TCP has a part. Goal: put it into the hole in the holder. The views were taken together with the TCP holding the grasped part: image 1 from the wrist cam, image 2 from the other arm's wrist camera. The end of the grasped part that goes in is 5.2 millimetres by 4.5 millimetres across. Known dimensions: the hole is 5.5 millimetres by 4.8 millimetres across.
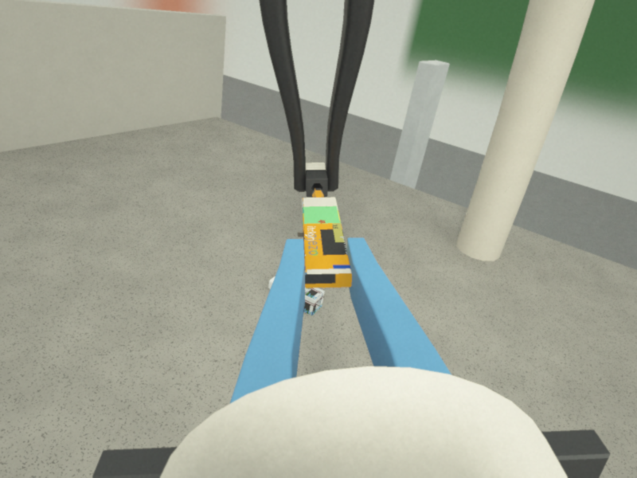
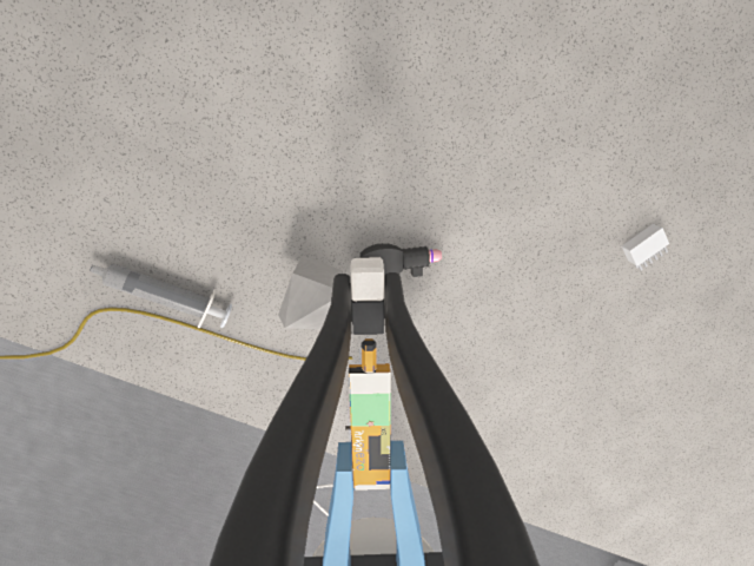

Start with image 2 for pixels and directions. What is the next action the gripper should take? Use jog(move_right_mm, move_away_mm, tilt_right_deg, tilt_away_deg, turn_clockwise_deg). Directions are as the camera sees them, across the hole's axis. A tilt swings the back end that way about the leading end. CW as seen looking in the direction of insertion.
jog(0.0, 0.1, 0, 0, 0)

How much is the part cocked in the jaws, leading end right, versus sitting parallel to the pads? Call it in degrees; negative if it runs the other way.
0
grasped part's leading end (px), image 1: (317,192)
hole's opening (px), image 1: (316,188)
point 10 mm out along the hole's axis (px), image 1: (318,196)
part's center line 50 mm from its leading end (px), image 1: (324,246)
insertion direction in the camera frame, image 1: [-0.05, -0.48, 0.88]
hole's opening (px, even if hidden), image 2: (368,327)
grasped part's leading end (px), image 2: (368,341)
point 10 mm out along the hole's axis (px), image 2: (368,351)
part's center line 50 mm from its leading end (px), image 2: (371,446)
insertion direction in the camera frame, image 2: [-0.01, -0.89, -0.46]
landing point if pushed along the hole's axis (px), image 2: (368,327)
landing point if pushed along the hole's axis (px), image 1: (317,188)

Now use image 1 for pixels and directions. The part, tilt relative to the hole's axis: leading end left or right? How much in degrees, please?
0°

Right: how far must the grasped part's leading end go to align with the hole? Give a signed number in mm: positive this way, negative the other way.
0.0
